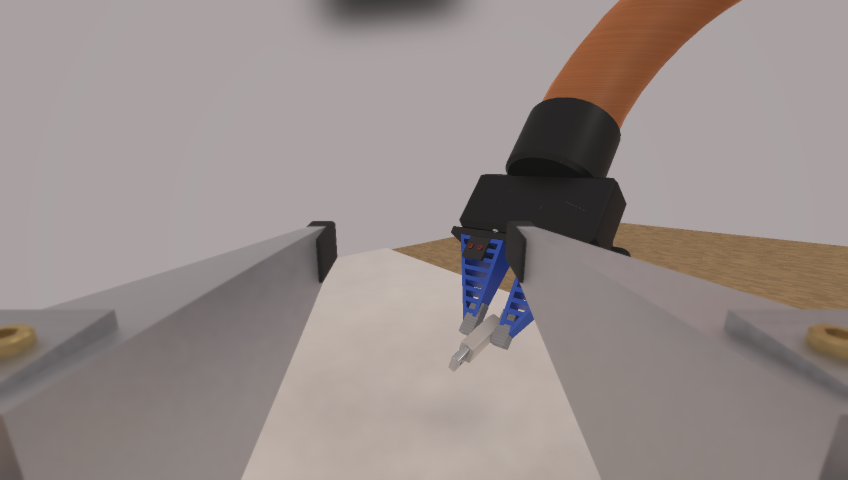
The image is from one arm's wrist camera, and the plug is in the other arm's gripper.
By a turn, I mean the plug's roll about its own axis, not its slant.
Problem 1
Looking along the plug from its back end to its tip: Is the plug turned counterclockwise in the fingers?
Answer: Yes

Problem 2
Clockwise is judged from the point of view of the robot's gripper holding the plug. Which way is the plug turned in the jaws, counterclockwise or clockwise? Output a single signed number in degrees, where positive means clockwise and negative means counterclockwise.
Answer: -28

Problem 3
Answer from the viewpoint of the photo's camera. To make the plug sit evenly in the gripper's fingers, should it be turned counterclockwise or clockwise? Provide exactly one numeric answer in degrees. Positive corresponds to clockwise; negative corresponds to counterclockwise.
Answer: -28

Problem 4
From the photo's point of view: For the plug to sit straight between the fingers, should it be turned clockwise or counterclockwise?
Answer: Counterclockwise
